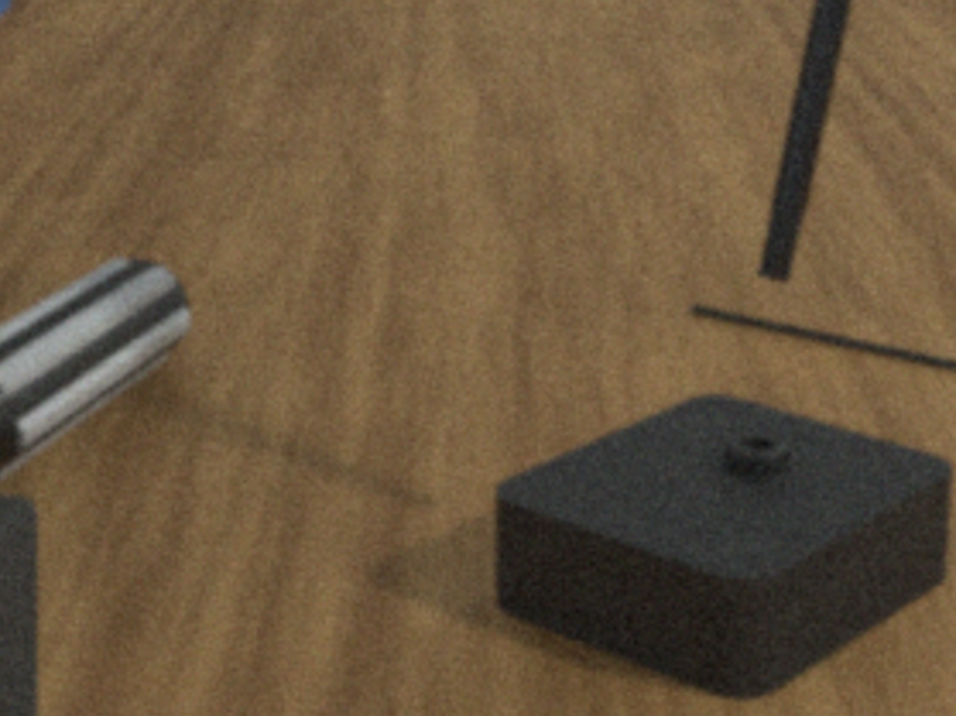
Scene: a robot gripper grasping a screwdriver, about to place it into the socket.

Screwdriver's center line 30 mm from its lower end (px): x=817, y=75
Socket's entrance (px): x=757, y=443
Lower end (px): x=773, y=278
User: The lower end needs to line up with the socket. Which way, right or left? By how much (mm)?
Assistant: Left, 1.5 mm
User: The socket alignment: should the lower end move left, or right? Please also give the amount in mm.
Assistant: Left, 1.5 mm
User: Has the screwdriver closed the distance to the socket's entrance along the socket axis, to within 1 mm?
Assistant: No
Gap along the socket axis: 26.7 mm
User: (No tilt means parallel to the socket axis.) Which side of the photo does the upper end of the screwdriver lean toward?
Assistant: The right.
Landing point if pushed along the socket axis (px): x=767, y=449
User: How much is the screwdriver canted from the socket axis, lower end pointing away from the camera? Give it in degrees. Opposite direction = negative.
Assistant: -11.4
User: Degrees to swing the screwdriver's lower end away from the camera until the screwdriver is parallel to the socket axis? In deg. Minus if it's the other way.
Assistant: +11.4
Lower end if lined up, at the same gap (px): x=762, y=273
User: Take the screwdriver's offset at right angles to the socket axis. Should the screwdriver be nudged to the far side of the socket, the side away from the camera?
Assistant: Yes
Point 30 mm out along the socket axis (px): x=763, y=251
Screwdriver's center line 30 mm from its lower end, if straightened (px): x=780, y=75
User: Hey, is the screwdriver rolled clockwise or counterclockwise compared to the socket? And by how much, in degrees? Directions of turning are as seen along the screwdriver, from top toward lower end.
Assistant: Hard to tell from this view: probably between 25.0° clockwise and 18.0° counterclockwise. I'd look again from closer, or from another side.
